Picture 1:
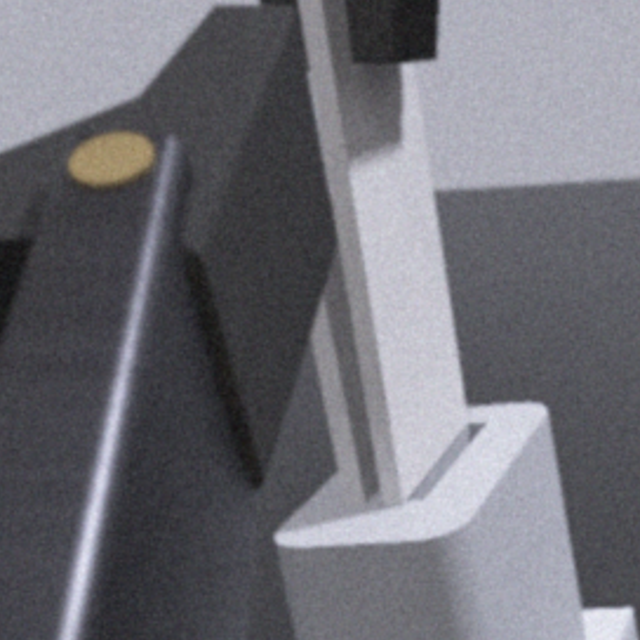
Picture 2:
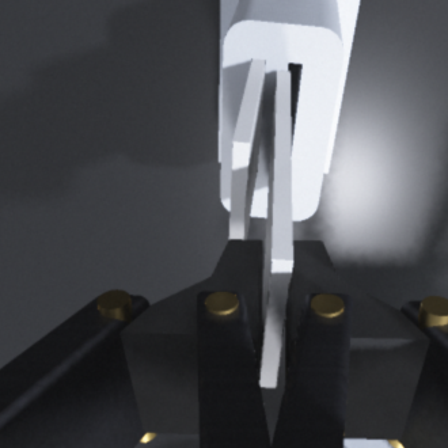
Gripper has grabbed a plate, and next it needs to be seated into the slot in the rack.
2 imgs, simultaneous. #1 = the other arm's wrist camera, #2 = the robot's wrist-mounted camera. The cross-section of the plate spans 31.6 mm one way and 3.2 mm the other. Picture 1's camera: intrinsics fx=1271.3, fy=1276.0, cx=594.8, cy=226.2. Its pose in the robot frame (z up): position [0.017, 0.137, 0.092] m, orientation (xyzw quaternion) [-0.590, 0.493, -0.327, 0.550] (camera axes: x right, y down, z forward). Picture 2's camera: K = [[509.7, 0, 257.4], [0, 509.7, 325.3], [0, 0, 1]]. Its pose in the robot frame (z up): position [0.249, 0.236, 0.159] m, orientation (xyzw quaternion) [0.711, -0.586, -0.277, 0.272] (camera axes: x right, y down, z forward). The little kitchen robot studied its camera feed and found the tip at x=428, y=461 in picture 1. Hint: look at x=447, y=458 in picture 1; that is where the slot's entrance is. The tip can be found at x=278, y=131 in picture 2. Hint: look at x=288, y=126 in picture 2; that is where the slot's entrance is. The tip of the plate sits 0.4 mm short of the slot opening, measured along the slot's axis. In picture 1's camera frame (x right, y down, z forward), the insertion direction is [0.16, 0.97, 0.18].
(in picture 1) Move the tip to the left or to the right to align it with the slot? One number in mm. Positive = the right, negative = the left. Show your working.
Tip at x=428, y=461, slot at x=447, y=458
Gap along the axis ≈ 0.4 mm
Pushed straight in, it lands at x=429, y=463
Its miss has a component of 19.3 px to the left
Scale that way ≈ 6.39 px/mm
Offset = 19.3 / 6.39 = 3.0 mm
Final answer: 3.0
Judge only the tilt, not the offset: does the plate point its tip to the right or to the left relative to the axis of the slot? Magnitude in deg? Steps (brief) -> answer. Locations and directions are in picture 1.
Tip at x=428, y=461
50 mm back along its center line: x=379, y=148
If it were straight, that would be at x=369, y=149
The difference has a component of 10.0 px to the right
At about 6.73 px/mm, that's 10.0 / 6.73 = 1.5 mm
Its tail end leans asin(1.5 / 50) = 2° that way, so its tip points to the left
Final answer: Left, 2 degrees
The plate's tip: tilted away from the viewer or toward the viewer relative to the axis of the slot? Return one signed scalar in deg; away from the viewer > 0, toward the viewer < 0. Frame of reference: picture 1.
2
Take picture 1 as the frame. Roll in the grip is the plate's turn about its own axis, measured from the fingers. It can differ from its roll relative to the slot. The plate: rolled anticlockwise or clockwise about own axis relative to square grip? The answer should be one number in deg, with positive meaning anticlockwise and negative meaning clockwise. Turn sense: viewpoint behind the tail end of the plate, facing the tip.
-4
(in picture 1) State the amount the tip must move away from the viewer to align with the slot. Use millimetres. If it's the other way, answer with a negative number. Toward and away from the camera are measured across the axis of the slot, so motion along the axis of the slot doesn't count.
0.5
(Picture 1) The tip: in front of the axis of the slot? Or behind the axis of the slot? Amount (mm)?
In front, 0.5 mm
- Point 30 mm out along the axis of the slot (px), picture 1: x=413, y=276
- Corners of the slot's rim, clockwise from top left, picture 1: x=468, y=423, x=488, y=421, x=424, y=500, x=400, y=501
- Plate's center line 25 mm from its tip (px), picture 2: x=277, y=180
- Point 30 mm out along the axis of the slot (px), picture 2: x=284, y=183
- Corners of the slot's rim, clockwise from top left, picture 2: x=288, y=62, x=303, y=63, x=288, y=180, x=276, y=179
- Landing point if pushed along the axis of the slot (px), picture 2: x=278, y=131
